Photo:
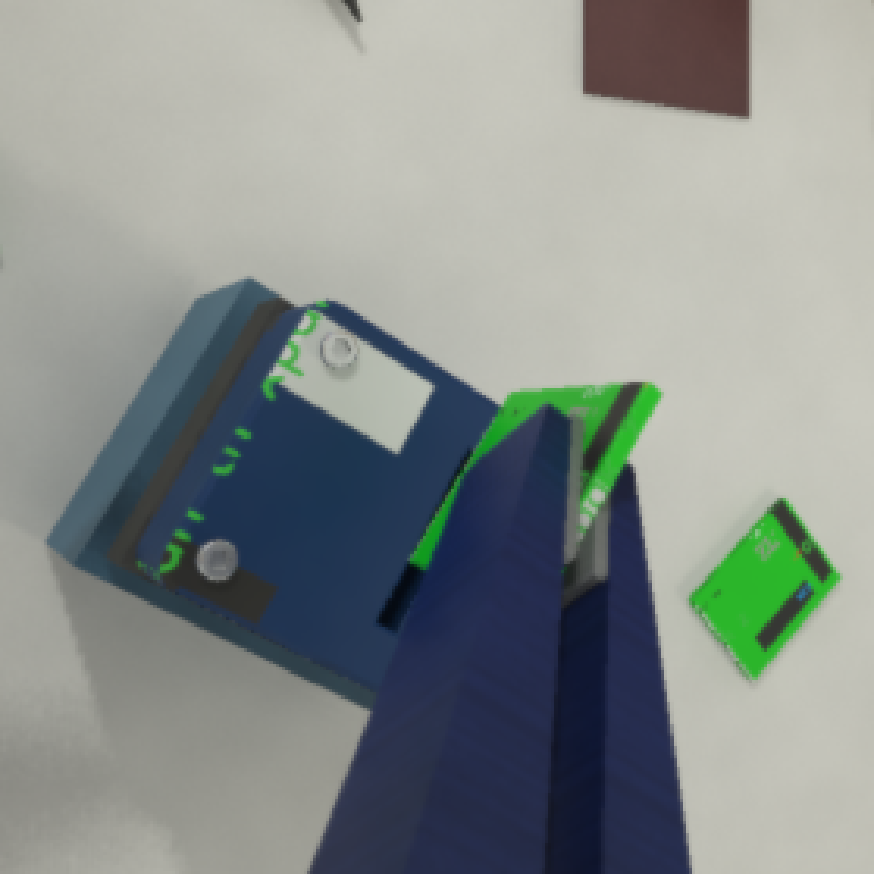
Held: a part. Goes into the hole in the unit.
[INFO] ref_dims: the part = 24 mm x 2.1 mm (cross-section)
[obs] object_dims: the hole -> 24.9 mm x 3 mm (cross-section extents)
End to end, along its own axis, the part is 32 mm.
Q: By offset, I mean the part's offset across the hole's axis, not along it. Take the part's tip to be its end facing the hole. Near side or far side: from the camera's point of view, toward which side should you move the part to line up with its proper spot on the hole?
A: Far side

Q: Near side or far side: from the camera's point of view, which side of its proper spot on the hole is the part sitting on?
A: Near side

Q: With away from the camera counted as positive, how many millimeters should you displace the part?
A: 2.0 mm

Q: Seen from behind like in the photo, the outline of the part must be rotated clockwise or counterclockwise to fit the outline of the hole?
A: counterclockwise

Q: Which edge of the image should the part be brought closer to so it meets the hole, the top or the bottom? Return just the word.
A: bottom

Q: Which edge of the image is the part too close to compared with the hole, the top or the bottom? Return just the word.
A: top
